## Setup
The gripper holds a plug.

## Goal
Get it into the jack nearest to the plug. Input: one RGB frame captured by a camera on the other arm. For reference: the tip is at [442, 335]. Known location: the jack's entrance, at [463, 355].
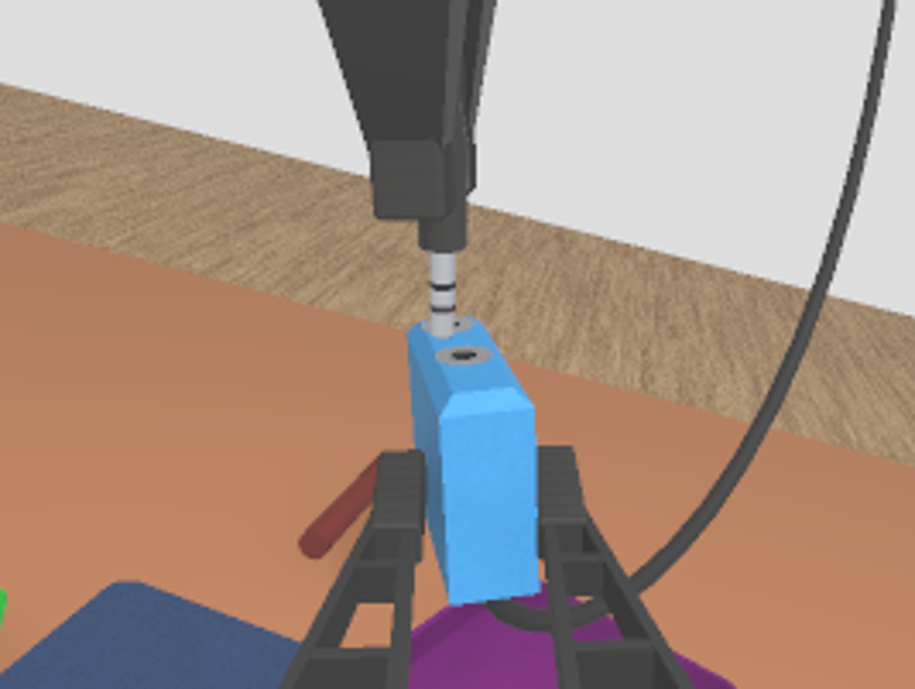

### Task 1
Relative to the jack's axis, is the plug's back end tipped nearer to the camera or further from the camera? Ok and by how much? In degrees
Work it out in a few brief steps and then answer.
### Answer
If it were straight, the plug would be seen about 71° from end-on
It's seen about 64° from end-on
Its back end leans 71 - 64 = 7° nearer to the camera, so its tip points further from the camera
=> Nearer, 7°
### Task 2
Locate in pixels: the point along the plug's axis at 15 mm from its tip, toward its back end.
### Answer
[443, 237]
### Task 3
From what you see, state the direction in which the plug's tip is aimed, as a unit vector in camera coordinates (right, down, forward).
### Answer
[-0.02, 0.90, 0.43]
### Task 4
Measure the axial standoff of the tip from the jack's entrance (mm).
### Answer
3.8 mm
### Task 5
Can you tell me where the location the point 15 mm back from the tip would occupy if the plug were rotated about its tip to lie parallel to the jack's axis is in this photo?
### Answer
[436, 234]
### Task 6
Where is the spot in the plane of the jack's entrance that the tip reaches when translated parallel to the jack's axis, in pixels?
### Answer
[443, 359]
